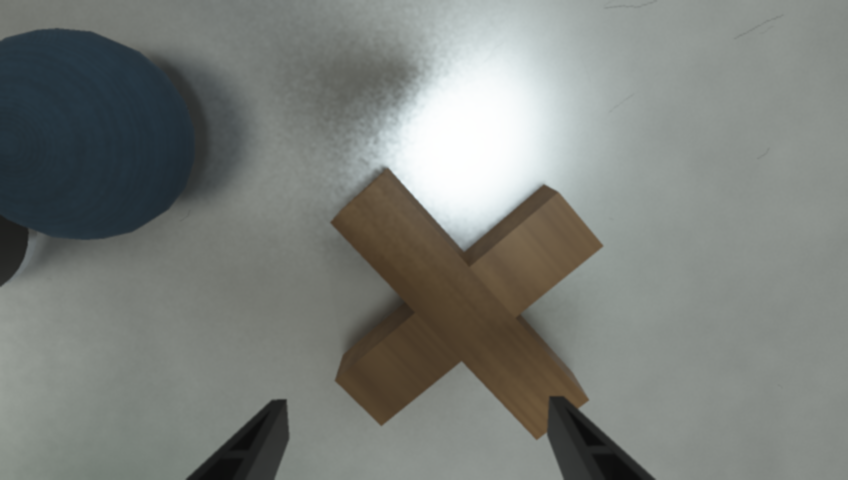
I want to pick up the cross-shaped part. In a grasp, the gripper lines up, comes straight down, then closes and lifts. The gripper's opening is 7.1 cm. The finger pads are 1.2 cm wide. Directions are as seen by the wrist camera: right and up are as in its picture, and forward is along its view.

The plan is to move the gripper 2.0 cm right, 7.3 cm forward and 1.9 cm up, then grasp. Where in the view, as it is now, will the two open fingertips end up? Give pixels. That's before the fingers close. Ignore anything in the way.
(383, 311) and (554, 309)

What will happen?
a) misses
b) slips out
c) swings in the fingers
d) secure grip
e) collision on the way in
d

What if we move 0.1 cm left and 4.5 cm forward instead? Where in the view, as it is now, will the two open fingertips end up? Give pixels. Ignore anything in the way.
(317, 375) and (515, 373)

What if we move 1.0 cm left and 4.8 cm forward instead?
(296, 373) and (490, 371)

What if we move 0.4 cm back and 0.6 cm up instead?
(284, 400) and (551, 397)

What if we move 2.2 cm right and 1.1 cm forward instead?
(372, 406) and (613, 403)

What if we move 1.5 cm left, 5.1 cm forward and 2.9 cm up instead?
(283, 292) and (475, 290)

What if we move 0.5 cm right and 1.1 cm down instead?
(305, 460) and (564, 456)
